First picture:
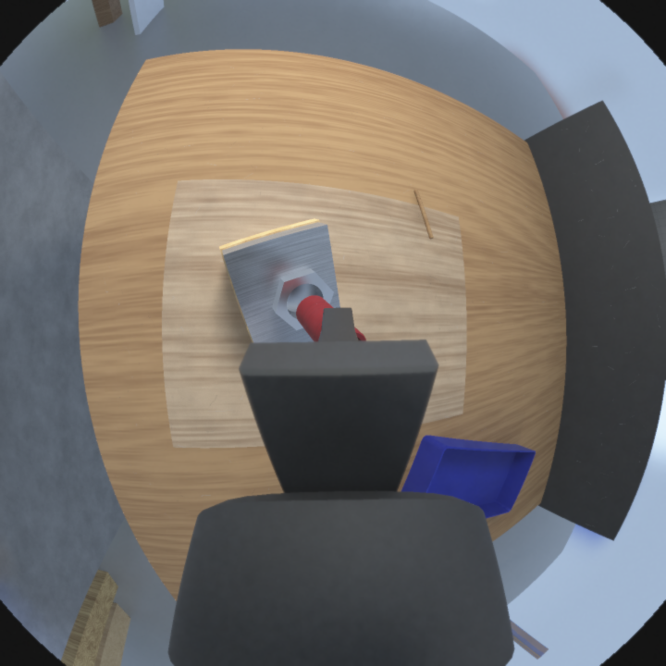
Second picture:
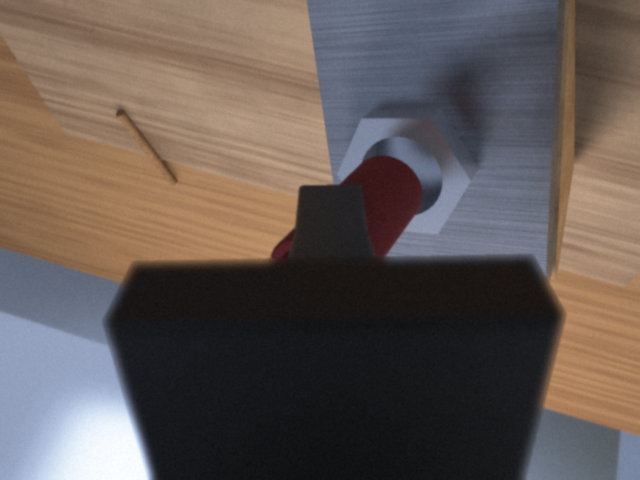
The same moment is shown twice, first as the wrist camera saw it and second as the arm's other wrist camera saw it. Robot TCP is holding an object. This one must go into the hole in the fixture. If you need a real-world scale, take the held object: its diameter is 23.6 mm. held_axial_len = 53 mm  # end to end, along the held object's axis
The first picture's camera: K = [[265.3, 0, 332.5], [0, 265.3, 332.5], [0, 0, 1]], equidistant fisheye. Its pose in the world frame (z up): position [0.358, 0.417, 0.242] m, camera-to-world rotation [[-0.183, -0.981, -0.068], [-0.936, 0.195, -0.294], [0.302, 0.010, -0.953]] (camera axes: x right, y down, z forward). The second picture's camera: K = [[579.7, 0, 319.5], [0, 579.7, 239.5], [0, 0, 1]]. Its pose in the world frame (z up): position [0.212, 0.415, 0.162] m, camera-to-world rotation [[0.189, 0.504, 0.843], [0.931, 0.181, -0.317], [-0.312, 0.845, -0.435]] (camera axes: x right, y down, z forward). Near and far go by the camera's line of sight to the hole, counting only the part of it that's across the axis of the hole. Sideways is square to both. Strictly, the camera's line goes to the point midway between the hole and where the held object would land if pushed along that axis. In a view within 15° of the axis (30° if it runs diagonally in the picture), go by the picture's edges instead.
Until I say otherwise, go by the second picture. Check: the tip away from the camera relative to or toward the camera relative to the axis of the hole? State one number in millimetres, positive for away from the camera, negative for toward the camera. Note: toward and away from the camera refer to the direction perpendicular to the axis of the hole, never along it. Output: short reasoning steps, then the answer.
The second picture: tip at (386, 190), hole at (400, 177)
The first picture: tip at (312, 311), hole at (305, 302)
Let g be the gap along the axis, d the offset away from the second picture's camera, and s the offset to the right in the second picture
s ≈ -0.7 mm
In the second picture it looks 5.8 mm out along the axis: 0.51 g + 0.86 d = 5.8
In the first picture it looks 7.7 mm out along the axis: 0.5 g - 0.33 d - 0.8 s = 7.7
Solving: g = 13.5 mm, d = -1.2 mm
Final answer: -1.2
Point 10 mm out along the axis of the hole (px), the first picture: (310, 307)
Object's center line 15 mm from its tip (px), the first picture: (320, 320)
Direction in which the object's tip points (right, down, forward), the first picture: [-0.43, -0.46, 0.77]
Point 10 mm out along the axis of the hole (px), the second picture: (390, 190)
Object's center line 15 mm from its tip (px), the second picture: (368, 211)
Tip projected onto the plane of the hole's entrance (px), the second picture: (400, 173)
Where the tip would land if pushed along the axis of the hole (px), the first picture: (305, 304)
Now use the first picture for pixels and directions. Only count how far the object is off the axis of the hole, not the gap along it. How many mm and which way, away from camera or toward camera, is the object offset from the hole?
1.2 mm away from the camera.
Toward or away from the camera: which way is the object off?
Away from the camera
